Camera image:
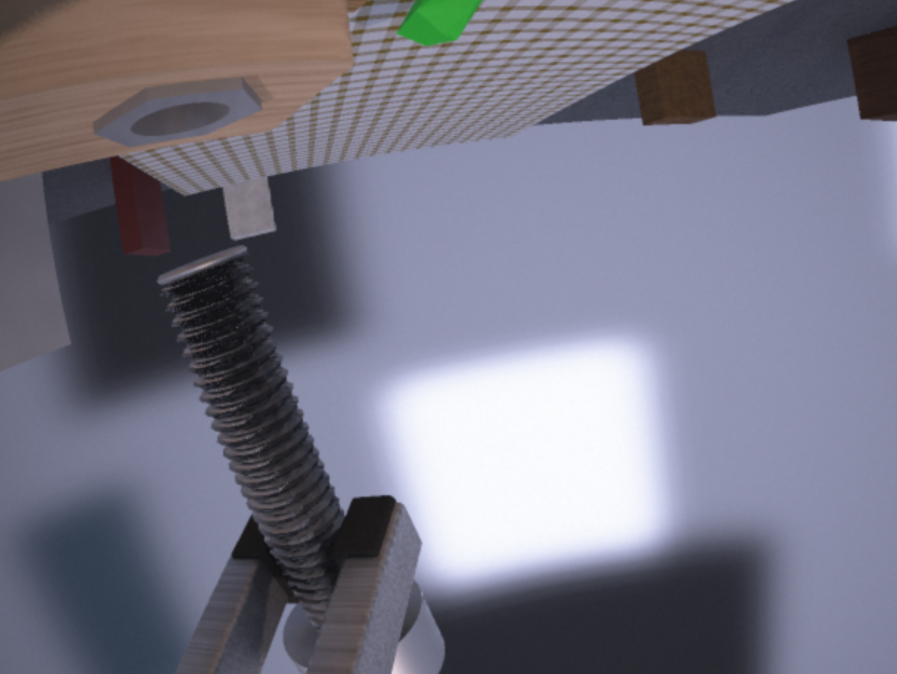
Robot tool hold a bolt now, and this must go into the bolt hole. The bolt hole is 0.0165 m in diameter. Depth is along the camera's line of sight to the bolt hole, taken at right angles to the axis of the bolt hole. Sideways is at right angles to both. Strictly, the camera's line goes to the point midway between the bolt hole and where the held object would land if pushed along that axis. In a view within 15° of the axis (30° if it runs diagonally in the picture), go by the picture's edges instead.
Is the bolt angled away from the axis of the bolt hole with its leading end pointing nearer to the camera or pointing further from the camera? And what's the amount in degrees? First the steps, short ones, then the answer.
If it were straight, the bolt would be seen about 87° from end-on
It's seen about 92° from end-on
Its rear end leans 92 - 87 = 5° further from the camera, so its leading end points nearer to the camera
Answer: Nearer, 5°

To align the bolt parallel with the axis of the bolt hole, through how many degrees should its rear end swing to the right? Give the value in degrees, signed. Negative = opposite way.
-7

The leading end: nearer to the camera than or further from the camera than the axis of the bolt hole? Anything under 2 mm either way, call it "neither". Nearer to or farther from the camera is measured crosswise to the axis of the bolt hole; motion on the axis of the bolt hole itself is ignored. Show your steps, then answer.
Leading end at [200, 260], bolt hole at [180, 119]
Gap along the axis ≈ 22.9 mm
Pushed straight in, it lands at [180, 119]
Its miss has a component of 0.0 px nearer to the camera
Scale that way ≈ 1.66 px/mm
Offset = 0.0 / 1.66 = 0.0 mm
Answer: neither

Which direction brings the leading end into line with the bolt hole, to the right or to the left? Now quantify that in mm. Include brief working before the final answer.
Leading end at [200, 260], bolt hole at [180, 119]
Gap along the axis ≈ 22.9 mm
Pushed straight in, it lands at [180, 119]
Its miss has a component of 0.2 px to the left
Scale that way ≈ 6.11 px/mm
Offset = 0.2 / 6.11 = 0.0 mm
Answer: 0.0 mm
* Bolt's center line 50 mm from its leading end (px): [305, 528]
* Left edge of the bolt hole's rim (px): [131, 130]
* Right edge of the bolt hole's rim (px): [229, 110]
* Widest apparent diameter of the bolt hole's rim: 101 px
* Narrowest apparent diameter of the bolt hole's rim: 27 px
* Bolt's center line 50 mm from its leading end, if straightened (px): [281, 550]
